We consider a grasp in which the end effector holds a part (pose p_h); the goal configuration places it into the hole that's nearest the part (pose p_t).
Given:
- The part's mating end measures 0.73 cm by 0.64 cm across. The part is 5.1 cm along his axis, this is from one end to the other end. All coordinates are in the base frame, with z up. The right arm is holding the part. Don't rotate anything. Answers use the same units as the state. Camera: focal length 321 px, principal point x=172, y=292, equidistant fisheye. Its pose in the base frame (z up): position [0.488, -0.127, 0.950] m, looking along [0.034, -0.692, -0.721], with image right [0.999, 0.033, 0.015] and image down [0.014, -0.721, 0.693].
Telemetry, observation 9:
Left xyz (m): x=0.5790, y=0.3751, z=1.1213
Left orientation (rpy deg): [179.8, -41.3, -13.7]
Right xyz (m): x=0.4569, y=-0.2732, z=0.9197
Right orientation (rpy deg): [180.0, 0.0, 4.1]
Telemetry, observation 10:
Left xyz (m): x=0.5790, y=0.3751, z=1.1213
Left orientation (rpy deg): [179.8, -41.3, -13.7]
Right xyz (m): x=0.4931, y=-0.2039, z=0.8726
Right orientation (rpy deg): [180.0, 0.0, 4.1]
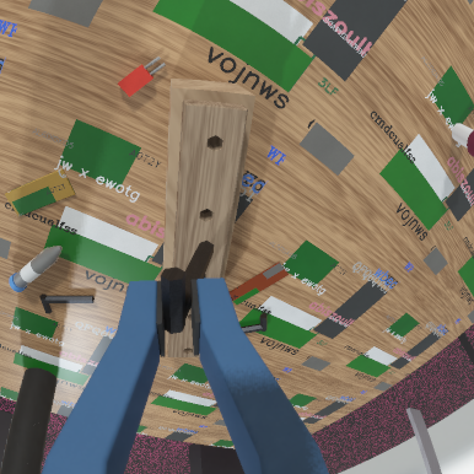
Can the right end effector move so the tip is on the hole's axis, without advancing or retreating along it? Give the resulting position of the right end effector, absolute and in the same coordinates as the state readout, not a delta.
x=0.4963, y=-0.2058, z=0.8726
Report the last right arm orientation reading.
[180.0, 0.0, 4.1]
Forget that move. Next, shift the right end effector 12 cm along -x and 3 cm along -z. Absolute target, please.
x=0.3731, y=-0.2039, z=0.8426
